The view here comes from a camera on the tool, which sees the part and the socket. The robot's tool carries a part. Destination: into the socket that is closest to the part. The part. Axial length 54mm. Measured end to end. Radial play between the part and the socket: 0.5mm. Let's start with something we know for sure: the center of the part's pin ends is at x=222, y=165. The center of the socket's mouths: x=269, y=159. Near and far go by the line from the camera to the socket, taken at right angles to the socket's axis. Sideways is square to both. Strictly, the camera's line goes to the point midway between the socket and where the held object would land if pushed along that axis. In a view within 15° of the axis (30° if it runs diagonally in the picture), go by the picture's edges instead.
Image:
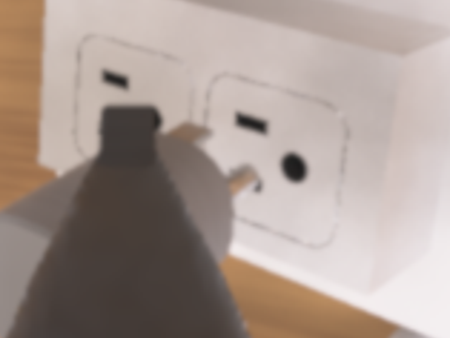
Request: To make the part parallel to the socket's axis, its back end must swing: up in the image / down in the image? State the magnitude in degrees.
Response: up, 6.6°

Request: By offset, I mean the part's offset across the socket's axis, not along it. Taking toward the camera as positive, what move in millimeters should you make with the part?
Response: -4.5 mm

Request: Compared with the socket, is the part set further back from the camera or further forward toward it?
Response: Further forward

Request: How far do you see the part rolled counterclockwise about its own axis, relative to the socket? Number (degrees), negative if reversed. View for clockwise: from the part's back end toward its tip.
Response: 0.0
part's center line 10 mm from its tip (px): x=192, y=186
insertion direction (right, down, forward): [0.64, -0.19, 0.74]
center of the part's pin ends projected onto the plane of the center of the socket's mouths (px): x=279, y=140
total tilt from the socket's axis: 6.7°
